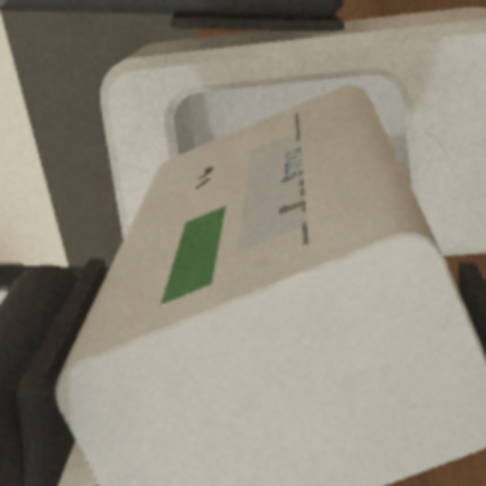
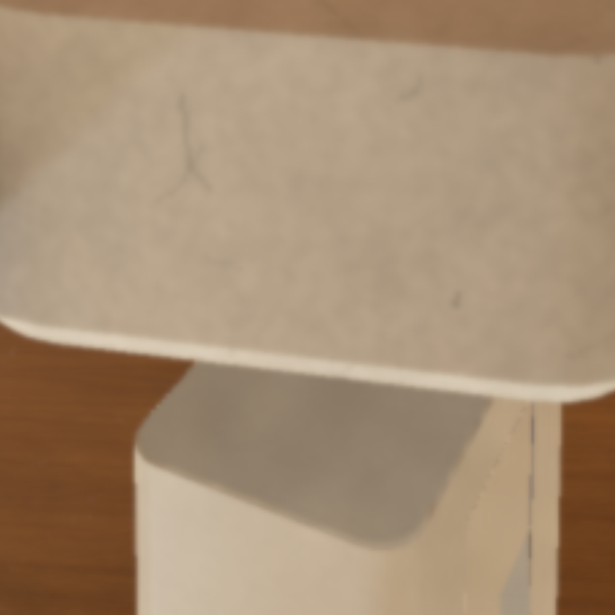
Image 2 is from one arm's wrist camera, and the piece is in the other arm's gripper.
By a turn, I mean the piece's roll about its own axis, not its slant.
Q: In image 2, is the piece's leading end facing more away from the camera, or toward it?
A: toward

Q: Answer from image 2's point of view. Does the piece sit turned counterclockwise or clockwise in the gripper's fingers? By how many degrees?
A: clockwise, 24°

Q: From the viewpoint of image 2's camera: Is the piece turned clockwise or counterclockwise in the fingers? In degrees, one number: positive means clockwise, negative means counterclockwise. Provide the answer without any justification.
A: +24
